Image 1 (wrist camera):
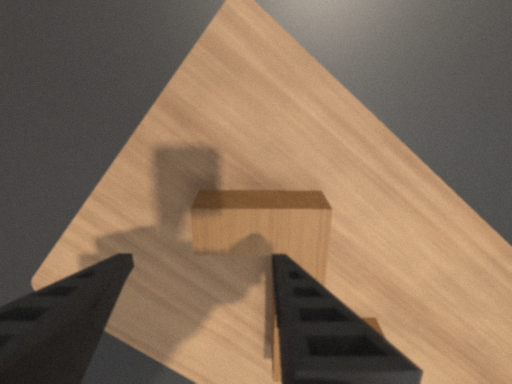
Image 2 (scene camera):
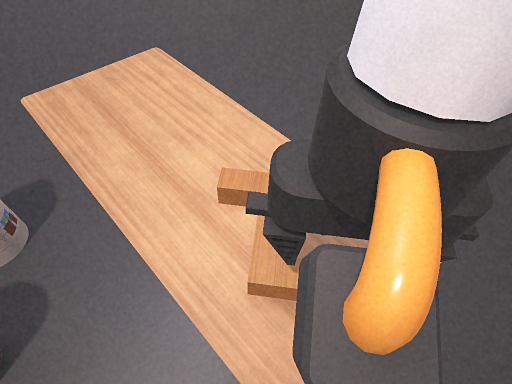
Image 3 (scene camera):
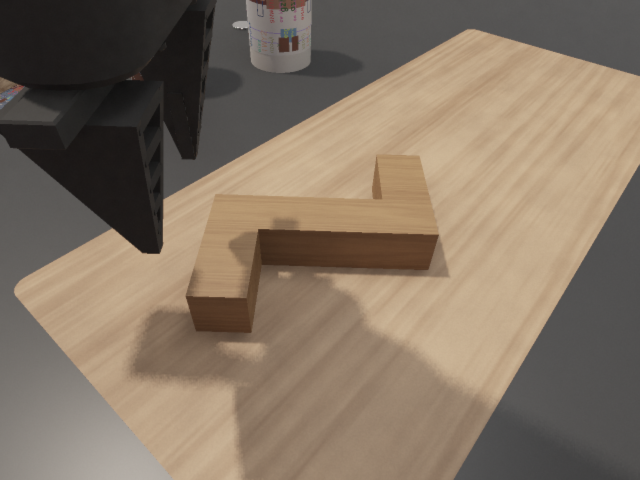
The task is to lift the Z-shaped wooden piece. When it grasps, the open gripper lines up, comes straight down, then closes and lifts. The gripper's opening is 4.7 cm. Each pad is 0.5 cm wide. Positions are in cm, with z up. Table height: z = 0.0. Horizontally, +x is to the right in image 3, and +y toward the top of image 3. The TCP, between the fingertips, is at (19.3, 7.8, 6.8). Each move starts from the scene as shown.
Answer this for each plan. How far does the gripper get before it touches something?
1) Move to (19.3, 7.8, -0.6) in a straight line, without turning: About 4.3 cm
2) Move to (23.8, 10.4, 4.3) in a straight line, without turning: All the way
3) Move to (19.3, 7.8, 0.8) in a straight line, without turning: About 4.3 cm
